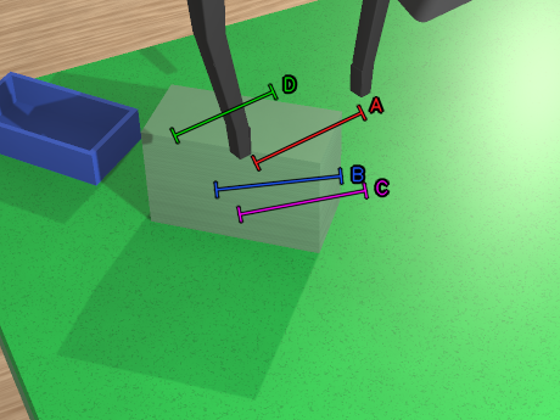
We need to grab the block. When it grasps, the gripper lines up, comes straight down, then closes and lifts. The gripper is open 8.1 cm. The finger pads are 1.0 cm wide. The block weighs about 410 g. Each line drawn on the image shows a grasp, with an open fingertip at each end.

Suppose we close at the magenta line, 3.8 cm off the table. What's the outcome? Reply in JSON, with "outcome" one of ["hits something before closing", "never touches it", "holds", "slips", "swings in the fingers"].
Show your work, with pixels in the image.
Open fingertips: (239, 214) and (365, 190)
Way in: clear.
The fingers overlap it by 3.6 cm from their tips.
They meet a corner or a slope.
That's too steep for friction to hold.
Answer: {"outcome": "slips"}
